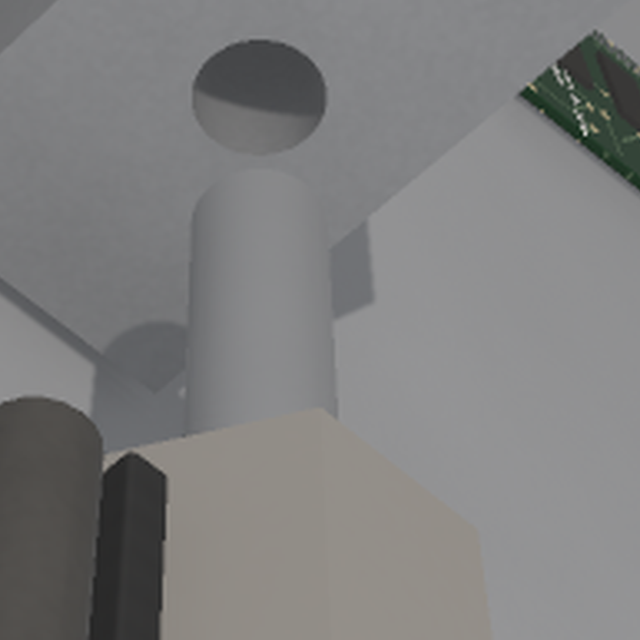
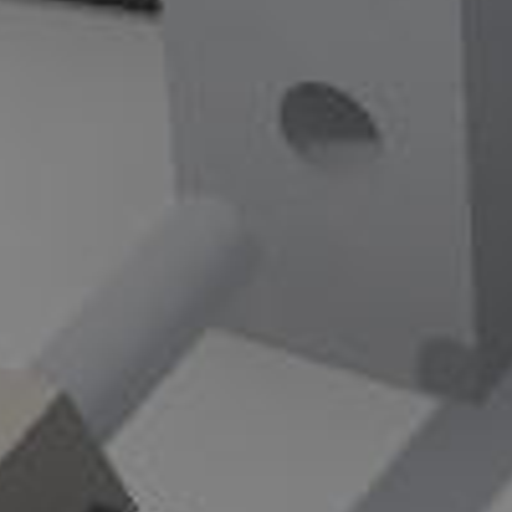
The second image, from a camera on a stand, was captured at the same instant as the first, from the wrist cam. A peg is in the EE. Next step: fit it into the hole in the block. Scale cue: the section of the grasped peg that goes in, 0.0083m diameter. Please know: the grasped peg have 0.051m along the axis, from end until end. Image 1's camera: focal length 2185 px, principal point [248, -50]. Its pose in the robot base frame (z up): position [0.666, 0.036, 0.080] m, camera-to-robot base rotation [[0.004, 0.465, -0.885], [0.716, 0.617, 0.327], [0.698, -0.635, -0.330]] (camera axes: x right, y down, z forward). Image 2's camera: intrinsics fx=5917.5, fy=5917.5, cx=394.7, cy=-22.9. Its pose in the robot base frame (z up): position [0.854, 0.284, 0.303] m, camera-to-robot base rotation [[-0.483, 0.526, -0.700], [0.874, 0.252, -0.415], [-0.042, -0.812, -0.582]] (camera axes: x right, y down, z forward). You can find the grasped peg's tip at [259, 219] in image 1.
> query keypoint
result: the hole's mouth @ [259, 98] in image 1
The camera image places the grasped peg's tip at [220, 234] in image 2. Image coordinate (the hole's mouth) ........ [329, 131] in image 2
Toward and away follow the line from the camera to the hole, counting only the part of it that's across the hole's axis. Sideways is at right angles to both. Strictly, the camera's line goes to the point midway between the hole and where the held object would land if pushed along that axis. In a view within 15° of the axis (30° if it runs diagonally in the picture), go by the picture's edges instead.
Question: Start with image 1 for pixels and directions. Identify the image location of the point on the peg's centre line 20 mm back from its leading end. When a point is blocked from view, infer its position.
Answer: [261, 437]

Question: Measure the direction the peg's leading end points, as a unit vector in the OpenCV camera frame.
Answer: [0.00, -0.47, 0.88]

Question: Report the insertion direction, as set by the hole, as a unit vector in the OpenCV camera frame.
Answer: [0.00, -0.46, 0.89]

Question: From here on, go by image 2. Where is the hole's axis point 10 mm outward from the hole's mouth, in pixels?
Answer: [266, 202]

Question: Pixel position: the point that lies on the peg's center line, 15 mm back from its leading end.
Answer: [118, 347]

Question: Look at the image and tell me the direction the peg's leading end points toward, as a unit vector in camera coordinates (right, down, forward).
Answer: [0.48, -0.53, 0.70]

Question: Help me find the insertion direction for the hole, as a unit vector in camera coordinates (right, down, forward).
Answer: [0.48, -0.53, 0.70]

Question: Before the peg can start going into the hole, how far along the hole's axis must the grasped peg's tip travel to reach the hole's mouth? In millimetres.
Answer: 15.6 mm

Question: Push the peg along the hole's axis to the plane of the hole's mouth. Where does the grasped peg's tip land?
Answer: [321, 123]

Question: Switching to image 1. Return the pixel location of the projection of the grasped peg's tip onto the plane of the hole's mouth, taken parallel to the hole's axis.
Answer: [257, 86]

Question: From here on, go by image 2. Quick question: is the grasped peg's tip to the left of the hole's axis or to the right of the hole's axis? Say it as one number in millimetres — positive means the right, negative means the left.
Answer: -0.9

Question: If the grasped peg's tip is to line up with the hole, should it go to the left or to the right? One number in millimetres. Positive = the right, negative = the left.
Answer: 0.9
